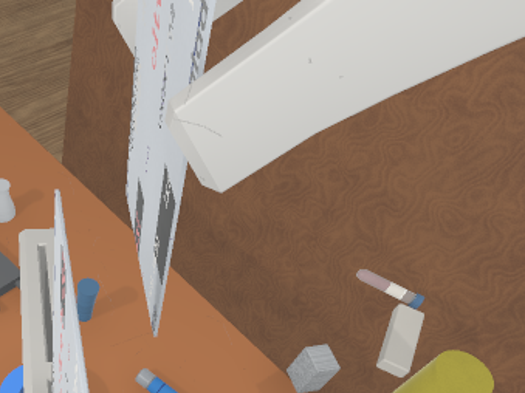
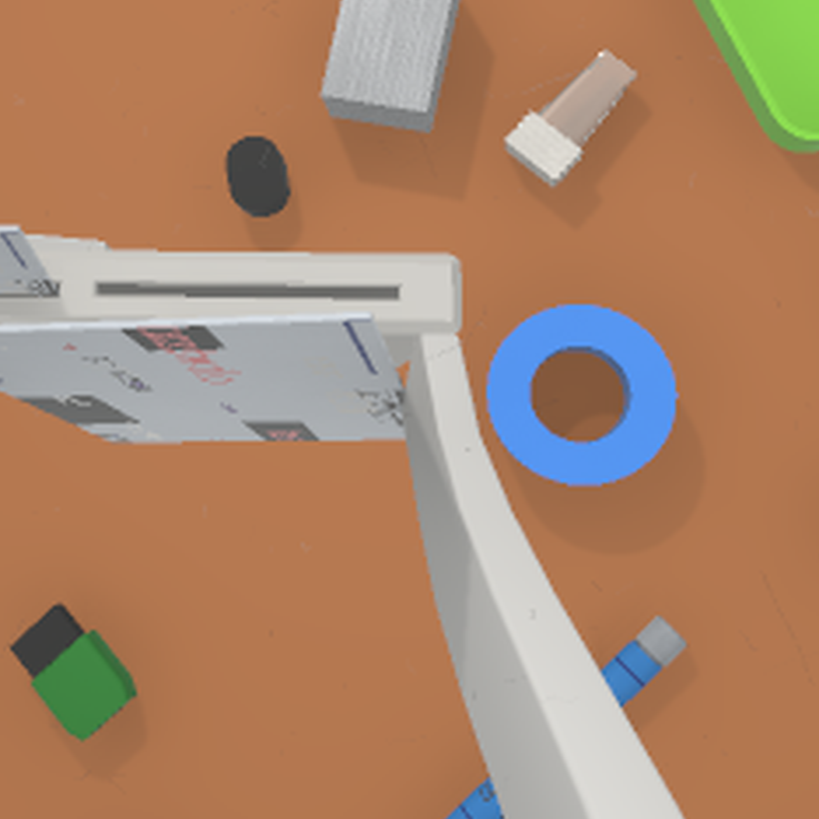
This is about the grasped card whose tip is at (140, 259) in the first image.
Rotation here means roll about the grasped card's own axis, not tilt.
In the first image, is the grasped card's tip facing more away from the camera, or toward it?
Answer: away
